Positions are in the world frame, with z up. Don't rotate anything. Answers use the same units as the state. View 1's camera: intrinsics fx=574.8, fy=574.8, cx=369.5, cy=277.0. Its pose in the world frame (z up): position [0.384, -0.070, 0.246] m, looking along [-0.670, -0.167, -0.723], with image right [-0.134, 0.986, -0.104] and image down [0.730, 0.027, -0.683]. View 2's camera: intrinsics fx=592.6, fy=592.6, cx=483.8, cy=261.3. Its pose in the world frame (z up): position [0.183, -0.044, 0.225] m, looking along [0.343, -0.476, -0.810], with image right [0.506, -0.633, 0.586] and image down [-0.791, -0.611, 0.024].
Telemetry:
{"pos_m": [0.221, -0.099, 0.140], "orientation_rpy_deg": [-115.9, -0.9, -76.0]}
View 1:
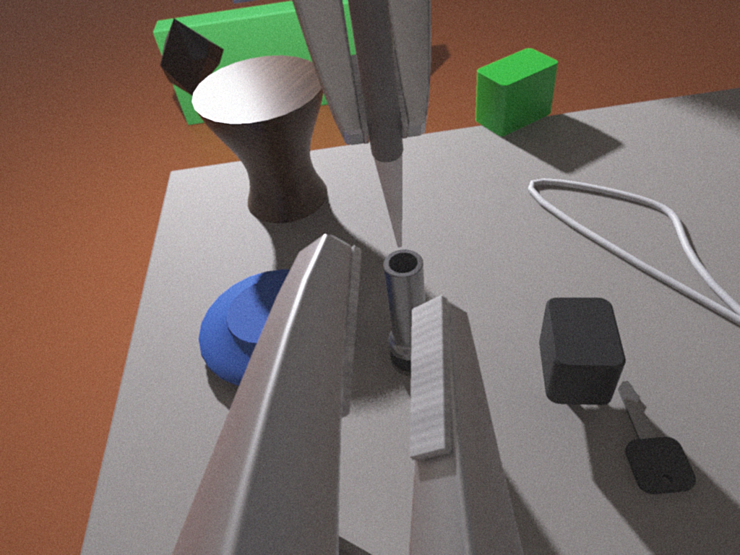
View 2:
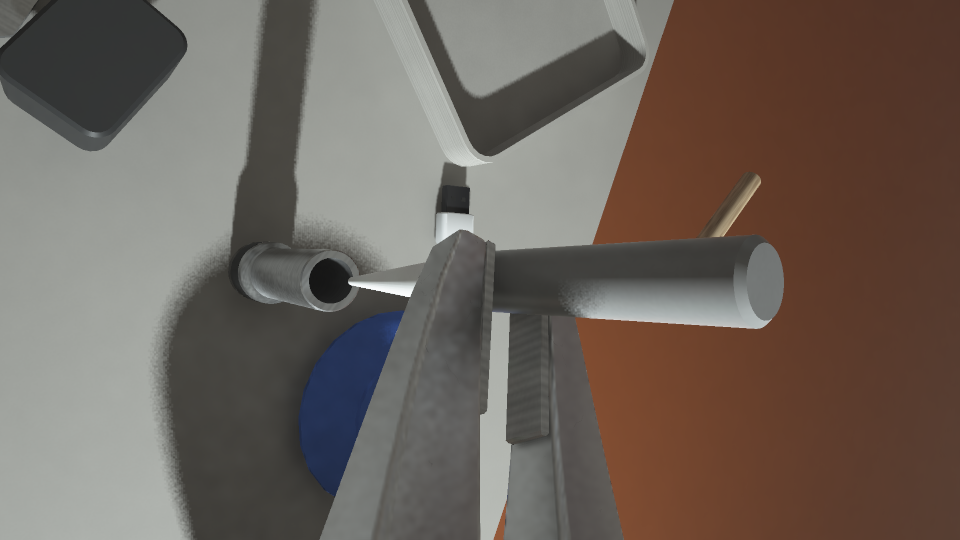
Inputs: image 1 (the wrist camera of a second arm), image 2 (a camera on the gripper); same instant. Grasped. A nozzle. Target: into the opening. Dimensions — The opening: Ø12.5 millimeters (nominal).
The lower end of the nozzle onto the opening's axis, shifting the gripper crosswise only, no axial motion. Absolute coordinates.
[0.220, -0.098, 0.140]

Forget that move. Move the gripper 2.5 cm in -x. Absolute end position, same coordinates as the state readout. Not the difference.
[0.196, -0.099, 0.140]
